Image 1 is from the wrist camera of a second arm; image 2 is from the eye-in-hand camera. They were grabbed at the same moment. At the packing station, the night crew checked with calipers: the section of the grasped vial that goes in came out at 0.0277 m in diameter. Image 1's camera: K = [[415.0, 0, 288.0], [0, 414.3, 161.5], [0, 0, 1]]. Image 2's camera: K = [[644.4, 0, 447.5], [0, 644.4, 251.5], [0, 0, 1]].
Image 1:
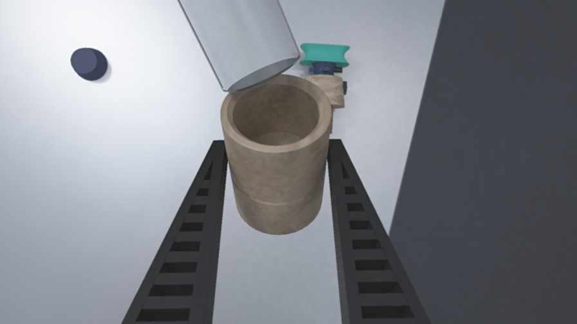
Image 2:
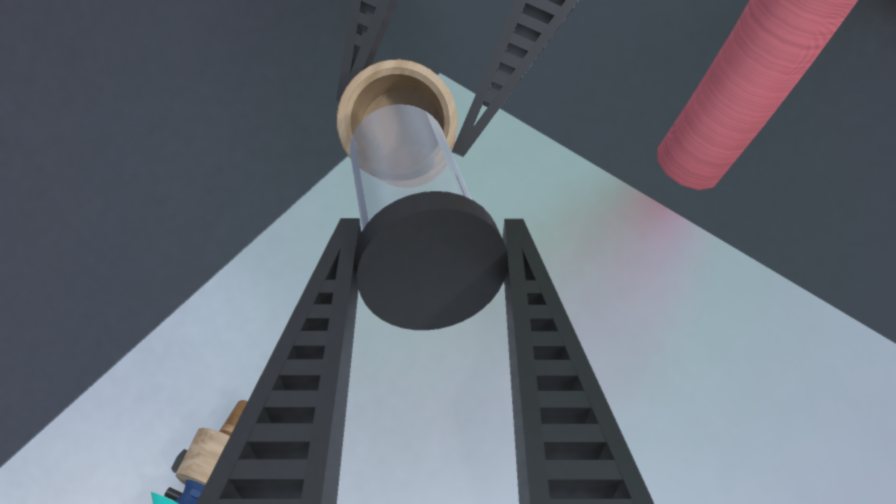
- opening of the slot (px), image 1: (276, 109)
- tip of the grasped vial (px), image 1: (262, 74)
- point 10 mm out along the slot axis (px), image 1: (275, 85)
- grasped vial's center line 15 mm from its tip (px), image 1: (242, 30)
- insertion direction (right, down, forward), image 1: [0.00, 0.63, 0.78]
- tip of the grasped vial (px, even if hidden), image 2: (397, 148)
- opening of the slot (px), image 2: (397, 120)
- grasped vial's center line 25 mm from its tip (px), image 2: (410, 192)
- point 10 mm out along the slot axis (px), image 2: (394, 115)
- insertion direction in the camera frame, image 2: [-0.01, -0.06, 1.00]
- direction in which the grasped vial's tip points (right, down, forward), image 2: [-0.19, -0.58, 0.79]
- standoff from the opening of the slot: 0.77 cm
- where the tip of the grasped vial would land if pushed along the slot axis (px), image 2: (399, 150)
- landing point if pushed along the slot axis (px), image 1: (263, 92)
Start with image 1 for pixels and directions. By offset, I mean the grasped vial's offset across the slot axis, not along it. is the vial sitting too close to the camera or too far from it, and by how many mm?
too far from the camera, 8.1 mm
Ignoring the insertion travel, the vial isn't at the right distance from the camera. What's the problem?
It's too far from the camera.
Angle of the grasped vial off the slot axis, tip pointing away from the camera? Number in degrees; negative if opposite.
-28
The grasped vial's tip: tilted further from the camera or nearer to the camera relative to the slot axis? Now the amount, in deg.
nearer, 28°
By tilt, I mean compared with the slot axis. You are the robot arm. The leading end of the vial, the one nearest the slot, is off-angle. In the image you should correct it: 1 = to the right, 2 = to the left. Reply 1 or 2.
2
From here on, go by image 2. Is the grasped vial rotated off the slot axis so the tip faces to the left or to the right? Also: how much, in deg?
left, 11°
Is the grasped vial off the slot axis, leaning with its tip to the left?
yes
